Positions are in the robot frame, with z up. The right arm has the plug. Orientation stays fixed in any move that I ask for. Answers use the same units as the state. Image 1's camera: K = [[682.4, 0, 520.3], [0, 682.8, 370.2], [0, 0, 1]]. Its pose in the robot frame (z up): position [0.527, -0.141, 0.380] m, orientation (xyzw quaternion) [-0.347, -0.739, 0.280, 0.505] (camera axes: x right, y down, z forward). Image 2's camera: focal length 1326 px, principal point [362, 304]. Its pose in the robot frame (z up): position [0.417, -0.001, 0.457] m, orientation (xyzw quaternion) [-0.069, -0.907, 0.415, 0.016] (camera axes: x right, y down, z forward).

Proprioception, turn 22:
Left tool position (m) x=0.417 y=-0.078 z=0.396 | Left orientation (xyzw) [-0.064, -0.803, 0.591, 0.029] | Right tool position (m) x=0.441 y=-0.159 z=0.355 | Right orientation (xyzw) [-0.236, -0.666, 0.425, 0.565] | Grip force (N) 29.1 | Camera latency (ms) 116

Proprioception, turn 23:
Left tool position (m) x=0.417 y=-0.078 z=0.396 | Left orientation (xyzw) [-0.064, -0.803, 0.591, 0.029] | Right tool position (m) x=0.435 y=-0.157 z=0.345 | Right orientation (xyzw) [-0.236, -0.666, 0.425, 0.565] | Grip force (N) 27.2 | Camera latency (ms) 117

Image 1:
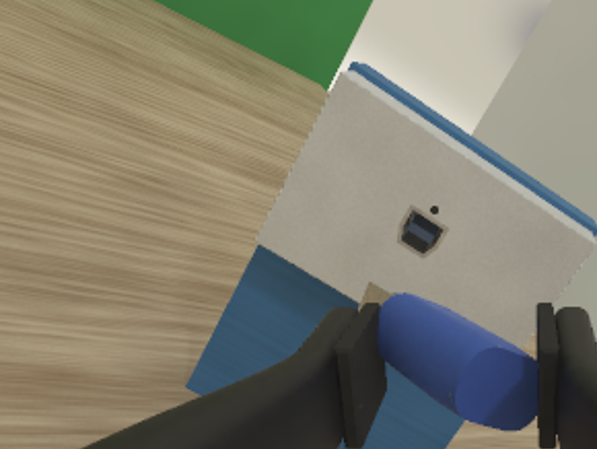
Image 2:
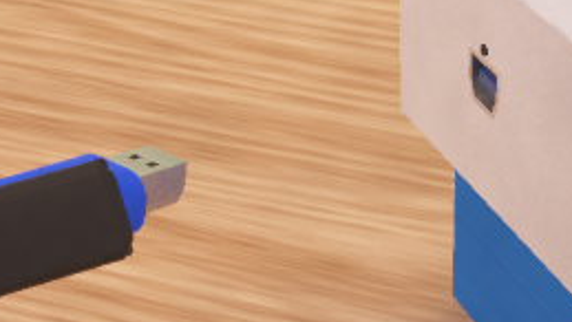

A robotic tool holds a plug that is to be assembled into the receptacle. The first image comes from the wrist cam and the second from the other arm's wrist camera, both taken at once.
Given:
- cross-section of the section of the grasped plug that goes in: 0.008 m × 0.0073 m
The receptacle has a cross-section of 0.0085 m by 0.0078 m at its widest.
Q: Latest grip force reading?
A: 27.2 N
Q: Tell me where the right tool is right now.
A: x=0.435 y=-0.157 z=0.345
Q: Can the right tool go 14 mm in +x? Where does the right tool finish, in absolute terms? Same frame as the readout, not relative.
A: x=0.449 y=-0.157 z=0.345
